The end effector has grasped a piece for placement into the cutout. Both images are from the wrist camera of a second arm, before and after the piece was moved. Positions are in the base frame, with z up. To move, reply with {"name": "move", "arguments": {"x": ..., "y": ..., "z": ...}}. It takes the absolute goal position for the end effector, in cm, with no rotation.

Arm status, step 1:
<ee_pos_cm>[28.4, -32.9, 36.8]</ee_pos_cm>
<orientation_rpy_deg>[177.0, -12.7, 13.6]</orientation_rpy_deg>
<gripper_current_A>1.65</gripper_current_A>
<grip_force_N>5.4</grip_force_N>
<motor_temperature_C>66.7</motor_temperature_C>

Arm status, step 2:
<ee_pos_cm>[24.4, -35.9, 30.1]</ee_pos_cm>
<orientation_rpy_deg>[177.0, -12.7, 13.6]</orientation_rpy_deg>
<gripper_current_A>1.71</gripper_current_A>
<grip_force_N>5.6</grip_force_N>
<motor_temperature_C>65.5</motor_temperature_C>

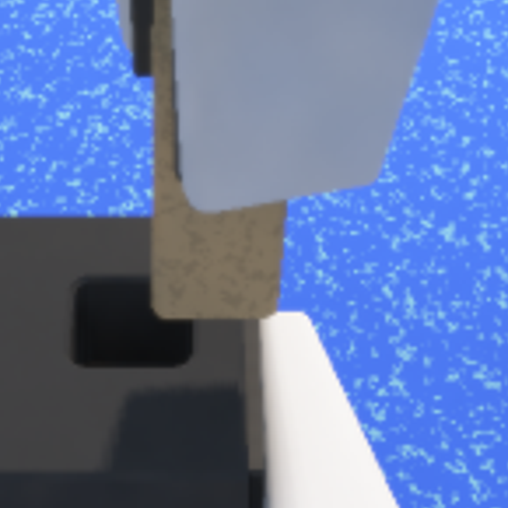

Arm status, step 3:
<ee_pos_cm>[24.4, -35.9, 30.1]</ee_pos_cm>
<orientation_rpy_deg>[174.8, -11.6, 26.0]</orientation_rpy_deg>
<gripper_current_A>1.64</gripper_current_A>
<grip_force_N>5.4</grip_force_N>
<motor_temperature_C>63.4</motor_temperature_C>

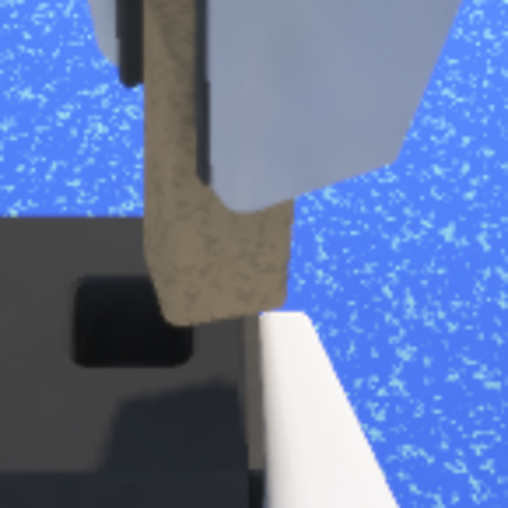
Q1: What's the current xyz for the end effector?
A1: [24.4, -35.9, 30.1]
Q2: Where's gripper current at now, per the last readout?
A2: 1.64 A
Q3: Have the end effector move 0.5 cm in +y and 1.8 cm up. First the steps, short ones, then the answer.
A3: Now at [24.4, -35.9, 30.1]
Move by [0.0, 0.5, 1.8]
x: 24.4 + 0.0 = 24.4
y: -35.9 + 0.5 = -35.4
z: 30.1 + 1.8 = 31.9
Answer: {"name": "move", "arguments": {"x": 24.4, "y": -35.4, "z": 31.9}}
